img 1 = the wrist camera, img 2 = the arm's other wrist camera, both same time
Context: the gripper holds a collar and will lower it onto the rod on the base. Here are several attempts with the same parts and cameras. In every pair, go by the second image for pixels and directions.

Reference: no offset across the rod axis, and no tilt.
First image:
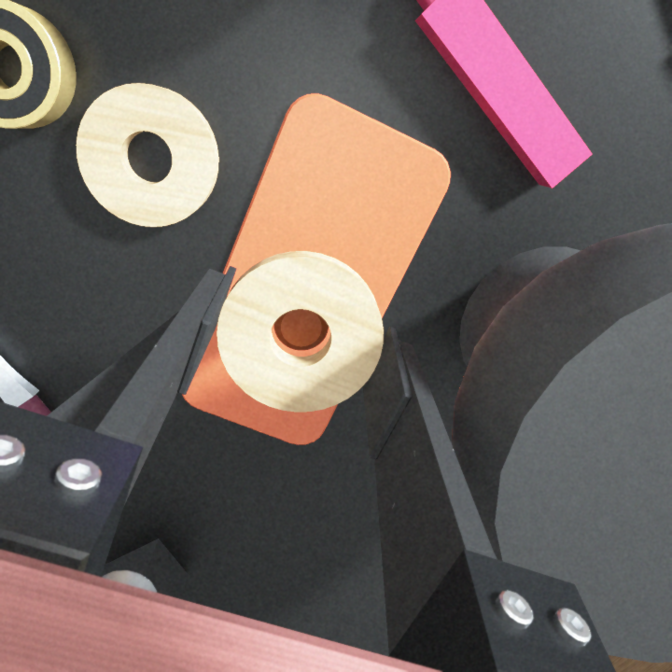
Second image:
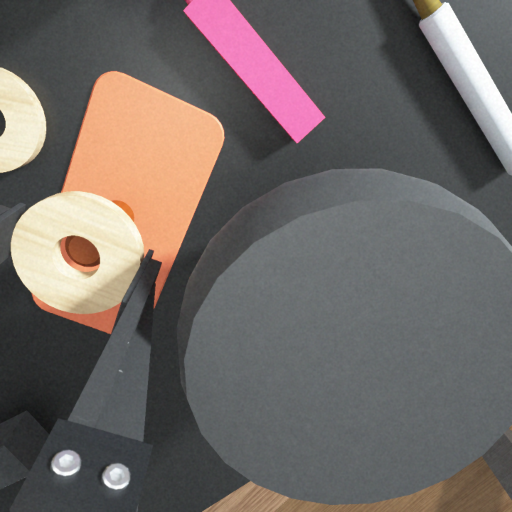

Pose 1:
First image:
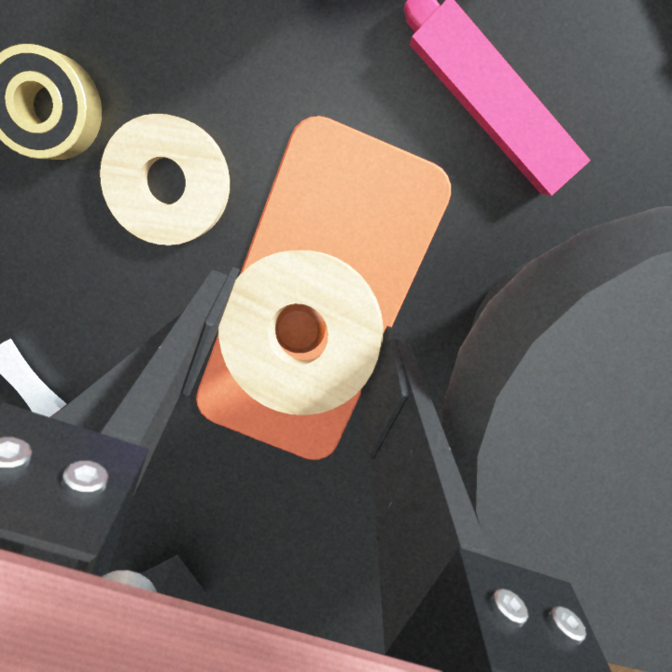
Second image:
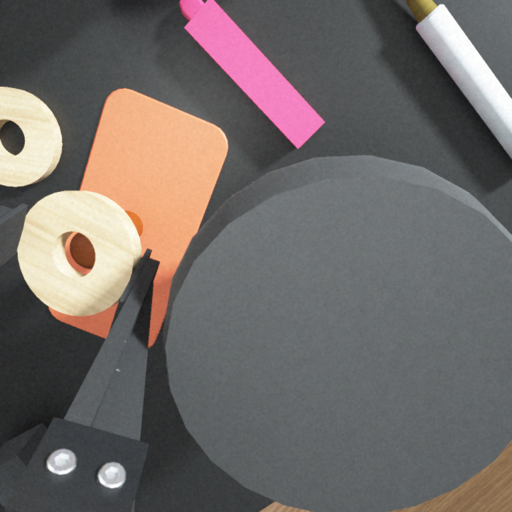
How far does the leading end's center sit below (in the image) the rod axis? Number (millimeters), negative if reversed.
-1.5
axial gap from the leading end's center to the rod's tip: 6.0 mm
